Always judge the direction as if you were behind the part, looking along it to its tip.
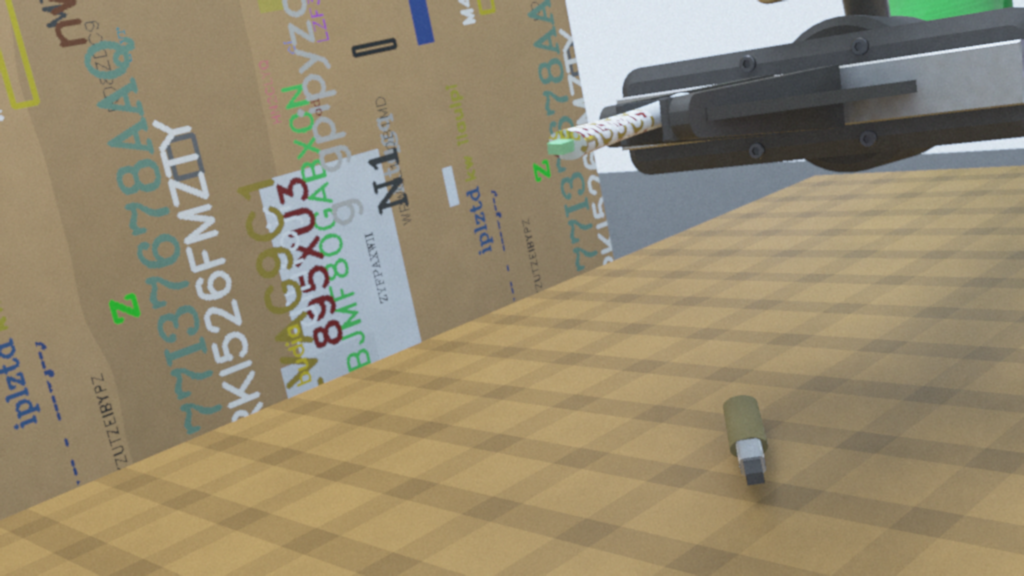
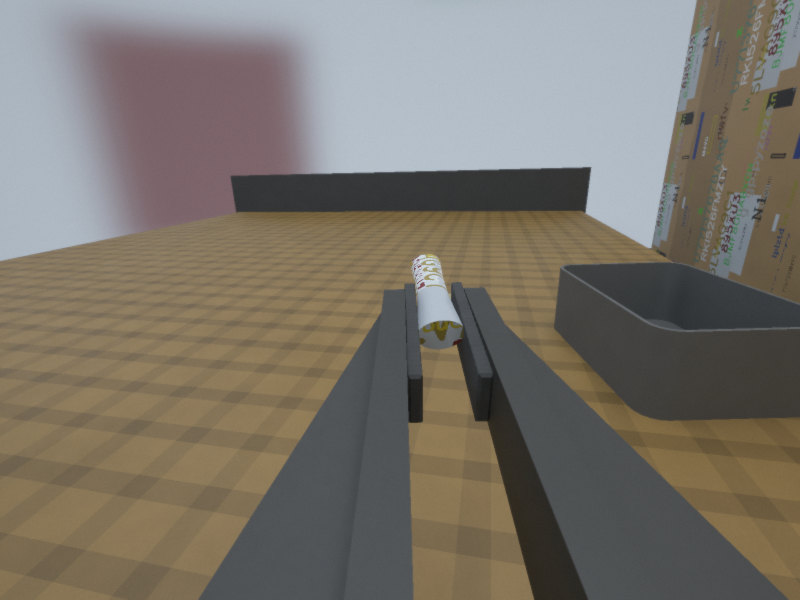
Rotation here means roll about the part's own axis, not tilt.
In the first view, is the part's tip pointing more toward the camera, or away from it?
Toward
